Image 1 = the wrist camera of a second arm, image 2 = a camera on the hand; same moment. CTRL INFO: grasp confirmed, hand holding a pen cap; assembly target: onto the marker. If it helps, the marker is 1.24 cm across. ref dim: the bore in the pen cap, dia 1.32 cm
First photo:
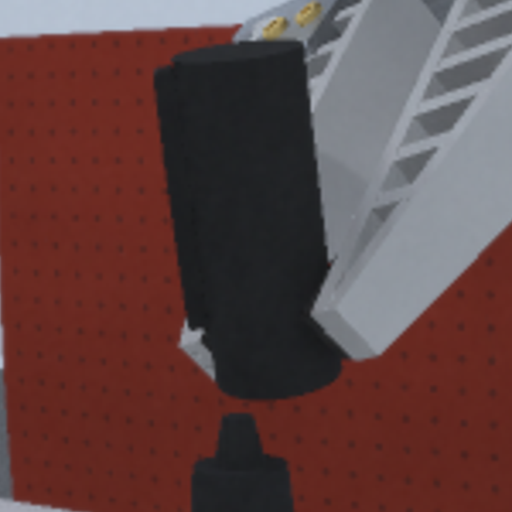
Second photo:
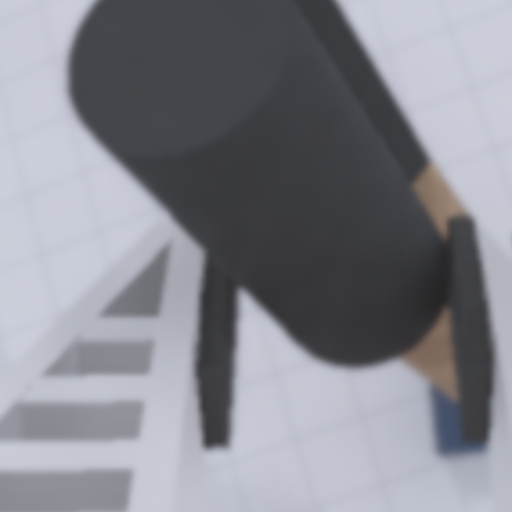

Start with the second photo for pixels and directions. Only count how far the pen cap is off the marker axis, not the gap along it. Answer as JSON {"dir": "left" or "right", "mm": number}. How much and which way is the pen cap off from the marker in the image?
{"dir": "right", "mm": 5.3}
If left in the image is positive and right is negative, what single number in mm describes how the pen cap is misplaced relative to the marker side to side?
-5.3 mm
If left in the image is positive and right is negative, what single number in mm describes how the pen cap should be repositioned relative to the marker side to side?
+5.3 mm
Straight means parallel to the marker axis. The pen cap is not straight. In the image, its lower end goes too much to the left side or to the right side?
right
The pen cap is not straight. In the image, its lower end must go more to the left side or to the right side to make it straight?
left
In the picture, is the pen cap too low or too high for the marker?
It's too low in the picture.
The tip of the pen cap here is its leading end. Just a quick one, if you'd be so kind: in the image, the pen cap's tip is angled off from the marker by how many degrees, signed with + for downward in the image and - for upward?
+10.7°
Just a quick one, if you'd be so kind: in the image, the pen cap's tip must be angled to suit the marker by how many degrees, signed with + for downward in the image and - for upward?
-10.7°
